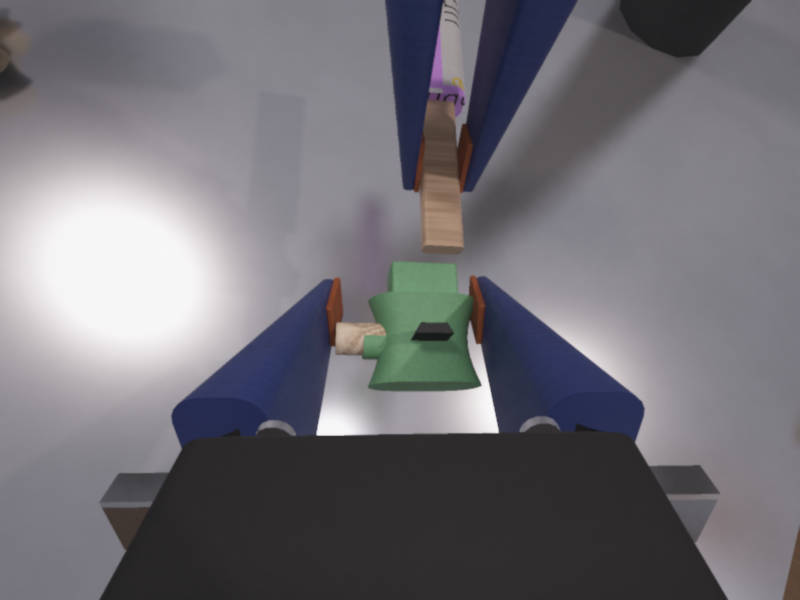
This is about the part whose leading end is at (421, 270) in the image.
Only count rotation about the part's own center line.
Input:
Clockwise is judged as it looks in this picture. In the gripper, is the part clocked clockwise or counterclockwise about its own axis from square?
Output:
clockwise
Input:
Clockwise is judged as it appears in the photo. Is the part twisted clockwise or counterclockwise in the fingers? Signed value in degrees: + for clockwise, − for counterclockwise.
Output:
8.7
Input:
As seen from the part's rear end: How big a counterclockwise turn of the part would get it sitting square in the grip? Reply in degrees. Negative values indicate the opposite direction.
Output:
8.7
